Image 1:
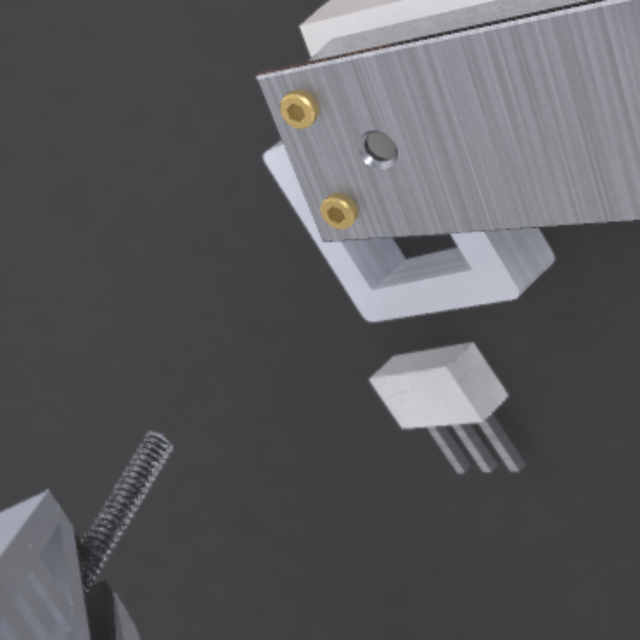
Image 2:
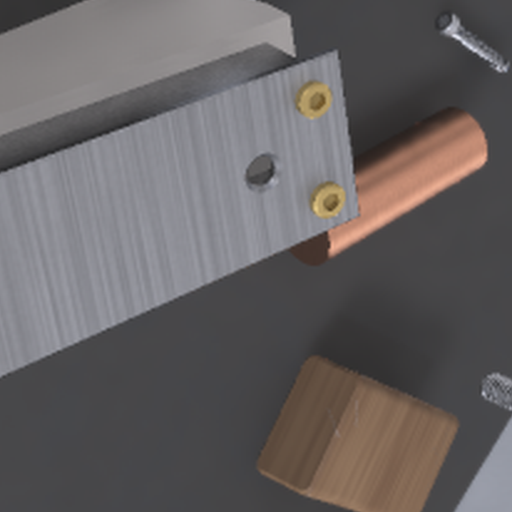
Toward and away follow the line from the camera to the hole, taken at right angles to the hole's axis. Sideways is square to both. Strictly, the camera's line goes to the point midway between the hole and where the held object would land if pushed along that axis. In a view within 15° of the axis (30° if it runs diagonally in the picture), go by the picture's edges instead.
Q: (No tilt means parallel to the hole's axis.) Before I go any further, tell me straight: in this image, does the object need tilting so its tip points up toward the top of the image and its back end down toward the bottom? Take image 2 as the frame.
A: Yes
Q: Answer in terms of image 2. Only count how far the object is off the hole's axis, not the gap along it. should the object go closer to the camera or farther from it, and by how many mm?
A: farther from the camera, 3.8 mm
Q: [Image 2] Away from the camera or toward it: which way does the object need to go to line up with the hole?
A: away
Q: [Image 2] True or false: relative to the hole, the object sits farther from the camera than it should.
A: False
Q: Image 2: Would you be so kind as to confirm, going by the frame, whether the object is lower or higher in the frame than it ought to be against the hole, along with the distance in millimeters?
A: Lower, 6.1 mm
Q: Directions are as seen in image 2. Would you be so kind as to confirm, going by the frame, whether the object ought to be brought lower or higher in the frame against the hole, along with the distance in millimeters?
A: Higher, 6.1 mm
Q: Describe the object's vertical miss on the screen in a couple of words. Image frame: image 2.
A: Too far down
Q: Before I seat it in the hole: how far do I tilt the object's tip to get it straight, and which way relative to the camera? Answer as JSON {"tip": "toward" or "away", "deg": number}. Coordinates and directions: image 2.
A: {"tip": "toward", "deg": 9}
